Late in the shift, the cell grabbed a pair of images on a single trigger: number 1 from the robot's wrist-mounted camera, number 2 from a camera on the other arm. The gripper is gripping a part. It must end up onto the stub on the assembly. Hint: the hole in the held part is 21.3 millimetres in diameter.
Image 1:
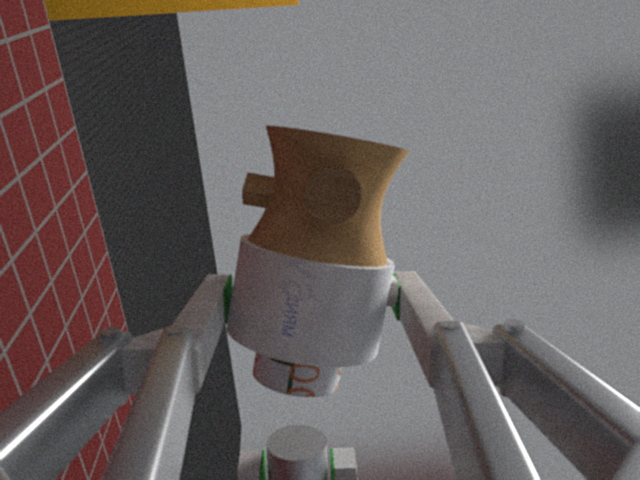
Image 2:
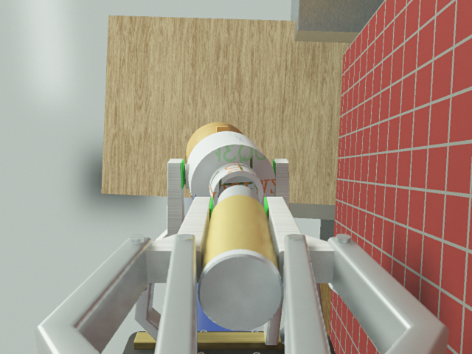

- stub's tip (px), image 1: (296, 441)
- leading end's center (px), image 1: (295, 378)
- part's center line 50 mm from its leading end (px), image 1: (322, 221)
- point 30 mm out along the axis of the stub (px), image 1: (295, 356)
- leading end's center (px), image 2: (238, 195)
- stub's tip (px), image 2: (238, 206)
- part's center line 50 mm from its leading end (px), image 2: (223, 164)
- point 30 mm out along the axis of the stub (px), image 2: (238, 187)
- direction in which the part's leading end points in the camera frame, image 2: [0.18, 0.34, -0.92]
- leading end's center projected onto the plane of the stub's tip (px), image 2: (238, 210)
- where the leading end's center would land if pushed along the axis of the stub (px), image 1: (296, 445)
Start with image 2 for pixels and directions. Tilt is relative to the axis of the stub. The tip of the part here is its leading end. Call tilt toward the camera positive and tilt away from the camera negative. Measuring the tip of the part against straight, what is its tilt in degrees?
-6°
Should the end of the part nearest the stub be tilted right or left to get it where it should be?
left
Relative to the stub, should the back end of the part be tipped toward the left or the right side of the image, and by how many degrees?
Toward the right side, 10 degrees
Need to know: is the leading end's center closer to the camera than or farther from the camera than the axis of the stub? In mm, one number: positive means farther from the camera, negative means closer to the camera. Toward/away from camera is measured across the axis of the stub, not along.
2.3
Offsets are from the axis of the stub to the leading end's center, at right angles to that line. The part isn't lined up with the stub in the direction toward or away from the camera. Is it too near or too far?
Too far
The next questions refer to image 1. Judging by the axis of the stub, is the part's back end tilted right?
yes
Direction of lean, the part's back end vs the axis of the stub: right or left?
right
